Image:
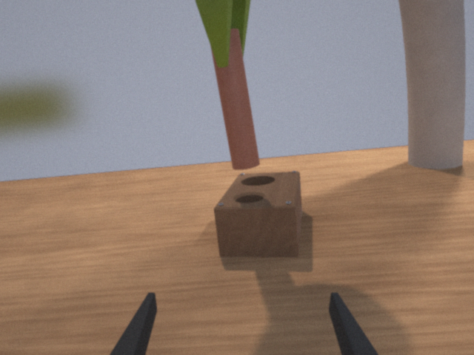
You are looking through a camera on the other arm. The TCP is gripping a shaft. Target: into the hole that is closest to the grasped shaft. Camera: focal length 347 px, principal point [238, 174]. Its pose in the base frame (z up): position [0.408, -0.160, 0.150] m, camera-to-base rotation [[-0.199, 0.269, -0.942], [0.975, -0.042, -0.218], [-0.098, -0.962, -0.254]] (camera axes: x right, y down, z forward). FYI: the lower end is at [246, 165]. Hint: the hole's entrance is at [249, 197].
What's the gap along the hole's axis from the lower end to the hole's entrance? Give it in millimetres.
27.3 mm
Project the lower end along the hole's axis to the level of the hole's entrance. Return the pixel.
[249, 197]
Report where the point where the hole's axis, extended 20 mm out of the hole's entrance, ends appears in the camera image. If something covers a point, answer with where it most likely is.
[247, 174]
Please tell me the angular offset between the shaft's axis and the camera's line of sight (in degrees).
76
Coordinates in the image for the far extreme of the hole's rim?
[248, 192]
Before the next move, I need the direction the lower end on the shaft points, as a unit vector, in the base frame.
[-0.02, 0.07, -1.00]
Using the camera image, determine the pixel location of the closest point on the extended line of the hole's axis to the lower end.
[246, 165]
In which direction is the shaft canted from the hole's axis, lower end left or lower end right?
Right
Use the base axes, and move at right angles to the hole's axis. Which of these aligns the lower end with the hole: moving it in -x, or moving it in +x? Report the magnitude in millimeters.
Unclear from this view: probably between 6.0 mm -x and 4.0 mm +x. I'd look again from closer, or from another side.
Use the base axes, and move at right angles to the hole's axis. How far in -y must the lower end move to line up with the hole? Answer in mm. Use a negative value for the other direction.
-0.1
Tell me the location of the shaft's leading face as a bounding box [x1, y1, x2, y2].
[232, 162, 259, 169]
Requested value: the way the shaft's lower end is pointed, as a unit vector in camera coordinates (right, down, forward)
[0.17, 0.95, 0.26]
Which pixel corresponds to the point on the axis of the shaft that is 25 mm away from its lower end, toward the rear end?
[241, 135]
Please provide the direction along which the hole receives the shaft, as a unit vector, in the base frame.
[0.00, 0.00, -1.00]
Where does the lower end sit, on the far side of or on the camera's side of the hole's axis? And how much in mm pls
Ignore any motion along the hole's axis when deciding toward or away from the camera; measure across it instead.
Unclear from this view: somewhere between 6.0 mm to the camera's side and 5.0 mm to the far side. A closer look or another angle would help.
